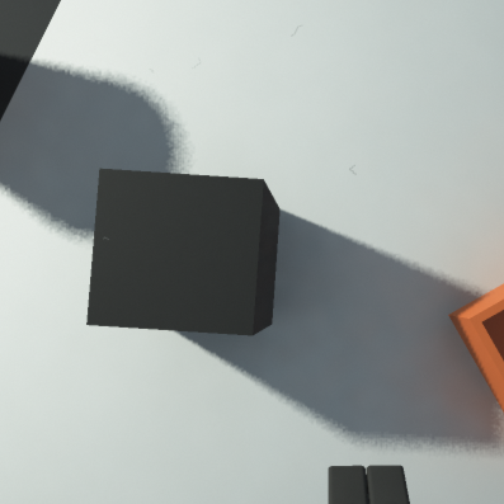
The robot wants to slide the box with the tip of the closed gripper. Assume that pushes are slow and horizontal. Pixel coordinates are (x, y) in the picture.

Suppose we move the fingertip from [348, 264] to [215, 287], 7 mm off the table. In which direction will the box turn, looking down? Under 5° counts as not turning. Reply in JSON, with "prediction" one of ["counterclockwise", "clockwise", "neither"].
{"prediction": "clockwise"}
